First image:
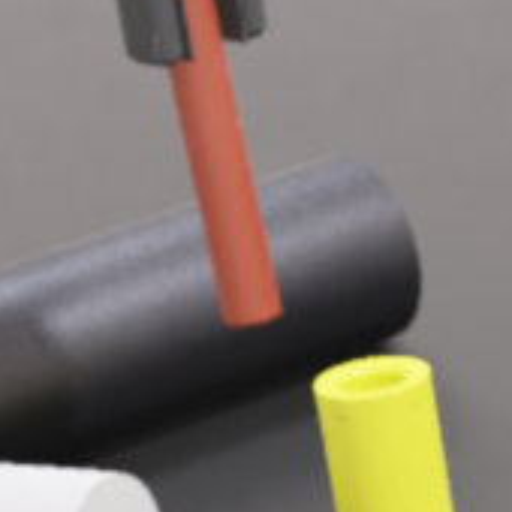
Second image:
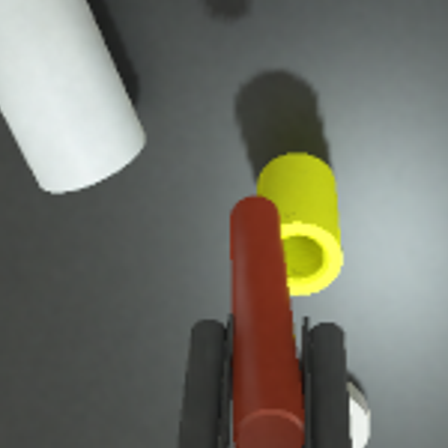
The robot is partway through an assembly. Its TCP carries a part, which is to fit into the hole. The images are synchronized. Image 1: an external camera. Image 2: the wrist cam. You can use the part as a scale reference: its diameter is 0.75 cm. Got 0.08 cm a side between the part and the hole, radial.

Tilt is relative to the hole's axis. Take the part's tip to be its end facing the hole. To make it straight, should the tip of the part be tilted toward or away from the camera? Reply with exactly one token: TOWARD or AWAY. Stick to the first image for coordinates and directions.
AWAY
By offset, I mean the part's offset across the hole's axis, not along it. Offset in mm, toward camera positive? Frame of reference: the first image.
-7 mm
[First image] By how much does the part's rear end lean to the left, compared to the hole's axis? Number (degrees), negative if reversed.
2.4
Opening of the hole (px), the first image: (372, 378)
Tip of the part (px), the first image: (253, 320)
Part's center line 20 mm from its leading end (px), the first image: (220, 168)
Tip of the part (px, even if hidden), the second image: (255, 217)
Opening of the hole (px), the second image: (297, 260)
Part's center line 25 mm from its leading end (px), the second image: (260, 297)
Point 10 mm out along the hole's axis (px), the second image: (298, 296)
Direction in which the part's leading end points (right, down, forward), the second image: [-0.04, -0.57, 0.82]
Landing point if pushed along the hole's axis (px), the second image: (256, 189)
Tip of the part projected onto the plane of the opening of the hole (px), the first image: (264, 379)
